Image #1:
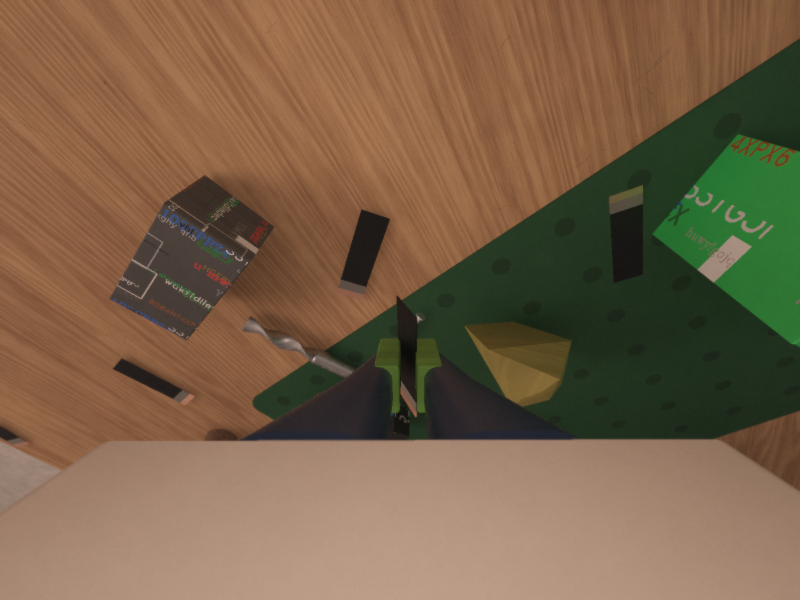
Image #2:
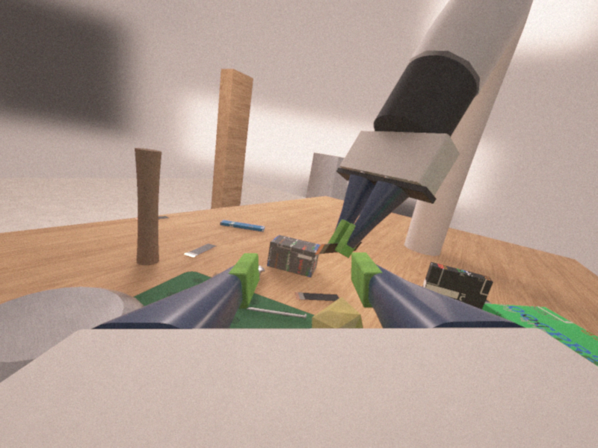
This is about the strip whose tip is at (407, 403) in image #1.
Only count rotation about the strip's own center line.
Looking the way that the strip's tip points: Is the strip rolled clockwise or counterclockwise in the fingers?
Counterclockwise
